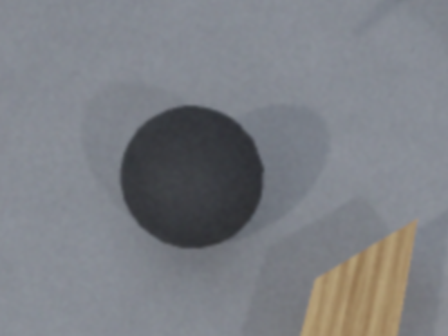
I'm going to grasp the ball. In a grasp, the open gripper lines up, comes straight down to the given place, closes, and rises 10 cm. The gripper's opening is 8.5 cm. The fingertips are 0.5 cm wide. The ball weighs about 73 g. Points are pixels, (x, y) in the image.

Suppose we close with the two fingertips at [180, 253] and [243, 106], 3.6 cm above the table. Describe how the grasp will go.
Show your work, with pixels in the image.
Way in: clear.
The fingers overlap it by 2.5 cm from their tips.
Width at the pads: 5.7 cm
Once gripped, the pads press on it about 20° from head-on.
Weight: about 73 g
Center of mass: [193, 177], 1.0 cm horizontally from the middle of where it's gripped
The pads can hold that.
Answer: It's held firmly, and lifts cleanly.
